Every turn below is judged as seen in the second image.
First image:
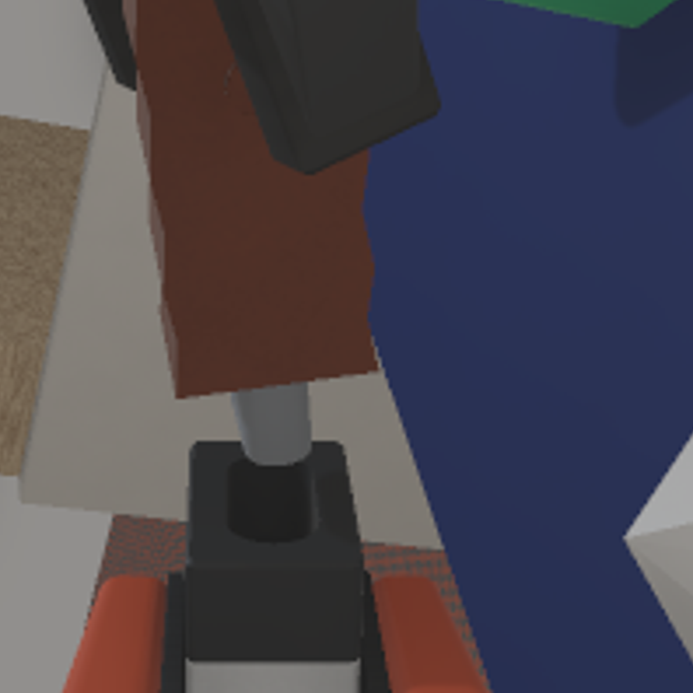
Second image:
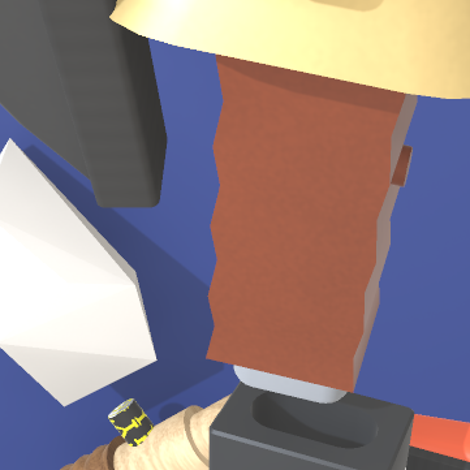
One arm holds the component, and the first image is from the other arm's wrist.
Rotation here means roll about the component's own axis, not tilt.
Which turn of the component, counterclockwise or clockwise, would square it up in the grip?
counterclockwise
